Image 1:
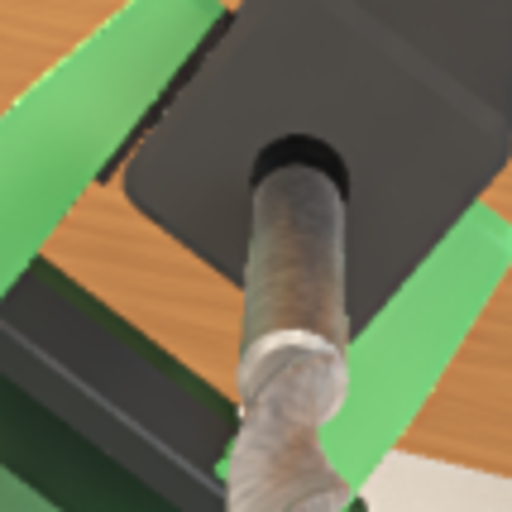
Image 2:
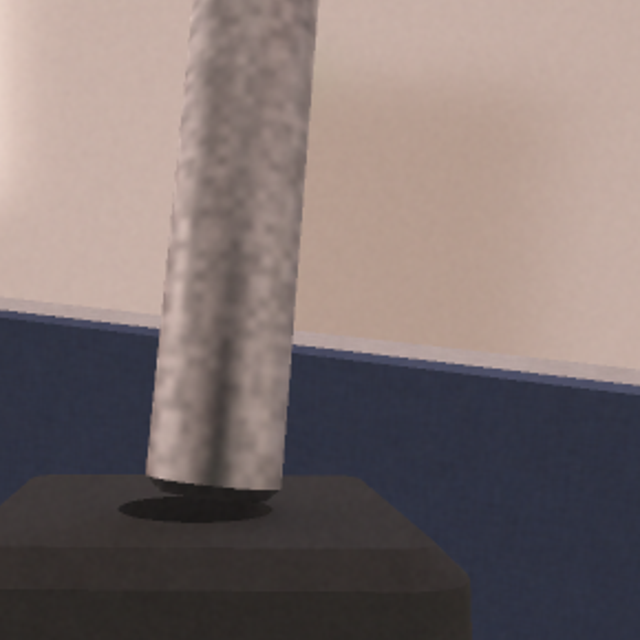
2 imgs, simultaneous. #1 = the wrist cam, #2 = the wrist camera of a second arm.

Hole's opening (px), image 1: (299,182)
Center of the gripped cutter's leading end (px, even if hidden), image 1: (297,204)
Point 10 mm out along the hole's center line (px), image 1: (283,221)
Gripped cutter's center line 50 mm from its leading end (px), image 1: (289,478)
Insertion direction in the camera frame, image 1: [0.19, -0.25, 0.95]
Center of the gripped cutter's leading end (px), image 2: (211,494)
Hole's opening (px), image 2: (195,508)
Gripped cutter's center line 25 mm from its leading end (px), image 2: (249,70)
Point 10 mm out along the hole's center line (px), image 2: (194,333)
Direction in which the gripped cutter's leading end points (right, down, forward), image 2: [-0.10, 0.98, -0.16]
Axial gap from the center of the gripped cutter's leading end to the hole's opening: 1.0 mm
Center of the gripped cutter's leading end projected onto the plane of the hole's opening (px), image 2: (212,512)
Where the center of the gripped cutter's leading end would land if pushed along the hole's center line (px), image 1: (298,200)
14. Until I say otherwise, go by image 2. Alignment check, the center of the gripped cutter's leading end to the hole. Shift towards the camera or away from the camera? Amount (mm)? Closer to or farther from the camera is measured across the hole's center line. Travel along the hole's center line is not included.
Away, 1.4 mm
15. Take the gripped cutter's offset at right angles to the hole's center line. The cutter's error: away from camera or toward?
Toward the camera.
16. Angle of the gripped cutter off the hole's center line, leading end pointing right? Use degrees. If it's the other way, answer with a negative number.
-6
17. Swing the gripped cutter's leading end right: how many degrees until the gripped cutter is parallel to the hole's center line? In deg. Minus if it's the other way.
6
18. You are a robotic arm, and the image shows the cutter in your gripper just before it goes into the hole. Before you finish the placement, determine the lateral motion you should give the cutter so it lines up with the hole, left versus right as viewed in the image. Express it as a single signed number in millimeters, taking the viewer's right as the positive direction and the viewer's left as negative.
-0.9 mm
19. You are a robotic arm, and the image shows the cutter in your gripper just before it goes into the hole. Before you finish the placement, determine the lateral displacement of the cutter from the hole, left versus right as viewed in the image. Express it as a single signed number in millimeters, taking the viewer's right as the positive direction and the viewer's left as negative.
+0.9 mm
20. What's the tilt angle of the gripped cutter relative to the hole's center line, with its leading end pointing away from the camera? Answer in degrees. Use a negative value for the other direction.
-4
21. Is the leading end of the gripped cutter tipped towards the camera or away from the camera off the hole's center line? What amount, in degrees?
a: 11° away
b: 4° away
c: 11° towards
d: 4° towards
d
